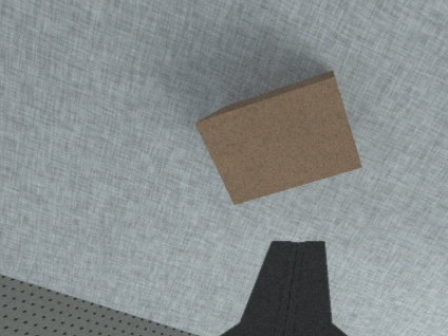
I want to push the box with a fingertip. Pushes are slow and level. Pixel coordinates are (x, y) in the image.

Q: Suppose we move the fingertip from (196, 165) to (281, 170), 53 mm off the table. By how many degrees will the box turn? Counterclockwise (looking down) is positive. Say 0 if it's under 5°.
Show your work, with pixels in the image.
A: In the image, it goes mostly right.
The center of mass is at (286, 133). Projected to the push's height, it's at (283, 140).
The push's line passes below the center of mass.
Pushing right, below the center of mass, turns it counterclockwise.
Answer: 20
